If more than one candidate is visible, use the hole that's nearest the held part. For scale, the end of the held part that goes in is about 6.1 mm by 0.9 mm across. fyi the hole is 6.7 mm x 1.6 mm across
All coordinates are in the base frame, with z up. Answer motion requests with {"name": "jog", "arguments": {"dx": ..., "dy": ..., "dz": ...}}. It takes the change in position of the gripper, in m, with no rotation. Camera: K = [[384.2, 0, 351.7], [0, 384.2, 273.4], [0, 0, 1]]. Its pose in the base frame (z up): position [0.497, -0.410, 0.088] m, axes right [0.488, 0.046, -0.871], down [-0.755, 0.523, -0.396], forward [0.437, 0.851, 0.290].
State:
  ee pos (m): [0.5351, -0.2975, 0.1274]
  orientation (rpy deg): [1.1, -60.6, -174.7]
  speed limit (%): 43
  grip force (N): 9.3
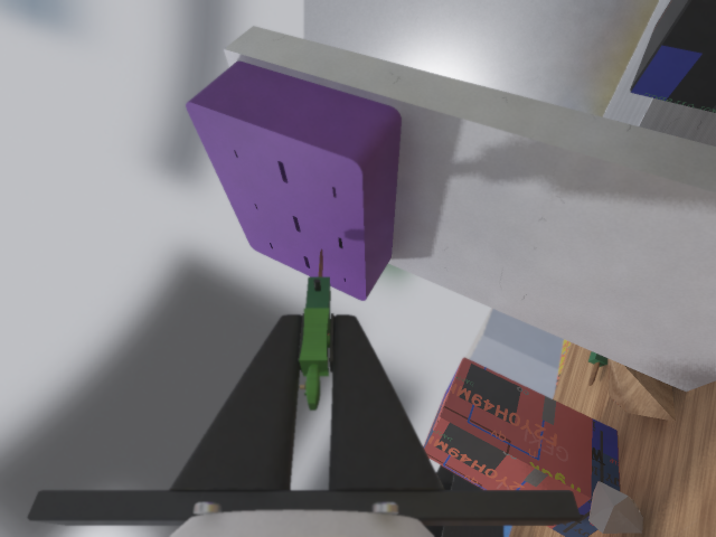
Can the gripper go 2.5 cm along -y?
{"name": "jog", "arguments": {"dx": 0.0000, "dy": -0.0250, "dz": 0.0000}}
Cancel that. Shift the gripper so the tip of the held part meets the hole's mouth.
{"name": "jog", "arguments": {"dx": 0.0076, "dy": 0.0018, "dz": -0.0032}}
